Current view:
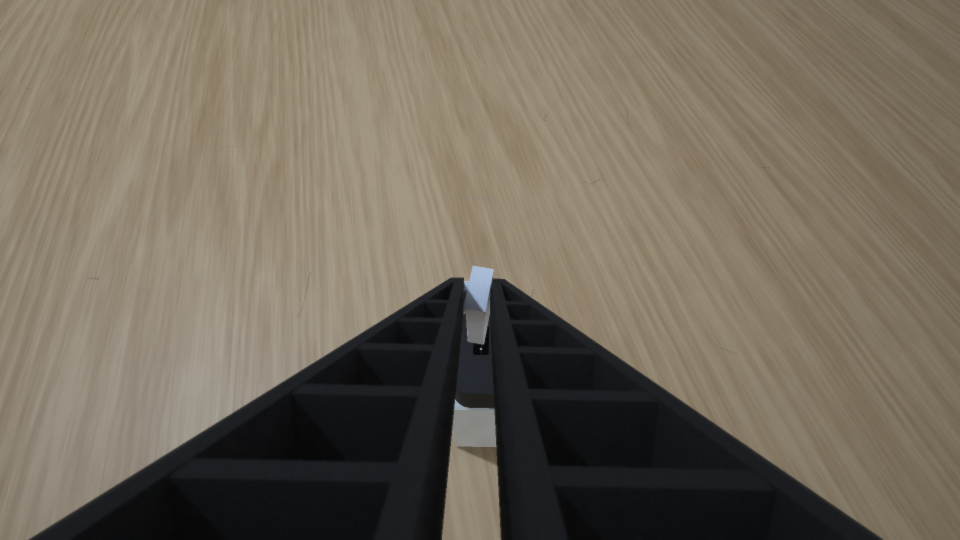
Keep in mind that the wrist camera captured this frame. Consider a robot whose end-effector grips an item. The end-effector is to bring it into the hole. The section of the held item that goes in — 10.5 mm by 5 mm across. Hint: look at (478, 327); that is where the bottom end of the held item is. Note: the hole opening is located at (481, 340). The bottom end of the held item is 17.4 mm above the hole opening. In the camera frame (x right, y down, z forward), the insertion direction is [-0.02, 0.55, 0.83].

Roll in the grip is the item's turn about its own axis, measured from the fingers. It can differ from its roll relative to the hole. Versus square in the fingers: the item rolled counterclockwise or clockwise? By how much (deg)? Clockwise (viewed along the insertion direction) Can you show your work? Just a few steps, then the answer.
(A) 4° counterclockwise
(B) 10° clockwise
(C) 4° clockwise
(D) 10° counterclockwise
Across its tip, its midline runs from (470, 325) to (487, 328)
Square in the fingers, that would run from (470, 327) to (487, 327)
So it's rolled about 10° clockwise
Answer: B
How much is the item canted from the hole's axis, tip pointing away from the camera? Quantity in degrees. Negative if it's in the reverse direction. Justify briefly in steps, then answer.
Tip at (478, 327)
20 mm back along its center line: (478, 300)
If it were straight, that would be at (479, 293)
The difference has a component of 7.3 px toward the camera
At about 3.26 px/mm, that's 7.3 / 3.26 = 2.2 mm
Its tail end leans asin(2.2 / 20) = 6° that way, so its tip points away from the camera
Answer: 6
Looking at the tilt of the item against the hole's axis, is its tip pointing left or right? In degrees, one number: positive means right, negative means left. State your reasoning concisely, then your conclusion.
Tip at (478, 327)
20 mm back along its center line: (478, 300)
If it were straight, that would be at (479, 293)
The difference has a component of 0.8 px left
At about 3.77 px/mm, that's 0.8 / 3.77 = 0.2 mm
Its tail end leans asin(0.2 / 20) = 1° that way, so its tip points right
Answer: 1
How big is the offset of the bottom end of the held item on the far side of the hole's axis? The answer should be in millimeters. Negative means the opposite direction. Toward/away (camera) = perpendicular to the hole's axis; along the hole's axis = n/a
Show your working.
Tip at (478, 327), hole at (481, 340)
Gap along the axis ≈ 17.4 mm
Pushed straight in, it lands at (478, 350)
Its miss has a component of 10.9 px toward the camera
Scale that way ≈ 2.75 px/mm
Offset = 10.9 / 2.75 = 4.0 mm
Answer: -4.0
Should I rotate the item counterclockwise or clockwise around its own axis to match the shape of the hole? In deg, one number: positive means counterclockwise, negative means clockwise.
10
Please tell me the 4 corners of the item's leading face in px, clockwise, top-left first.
(474, 309), (490, 312), (483, 345), (467, 342)
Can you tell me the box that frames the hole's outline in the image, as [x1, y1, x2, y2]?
[473, 325, 489, 355]
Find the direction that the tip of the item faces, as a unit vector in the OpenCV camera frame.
[0.00, 0.46, 0.89]
